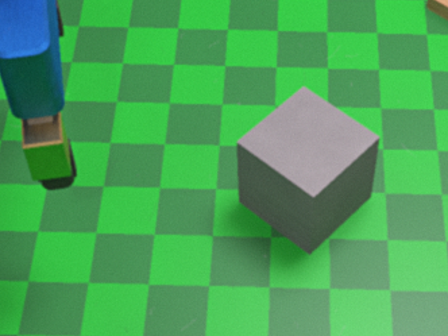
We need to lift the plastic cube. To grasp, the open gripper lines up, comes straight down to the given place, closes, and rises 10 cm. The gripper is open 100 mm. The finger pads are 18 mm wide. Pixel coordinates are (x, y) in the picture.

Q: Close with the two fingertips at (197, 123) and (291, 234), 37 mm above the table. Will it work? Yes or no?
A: No
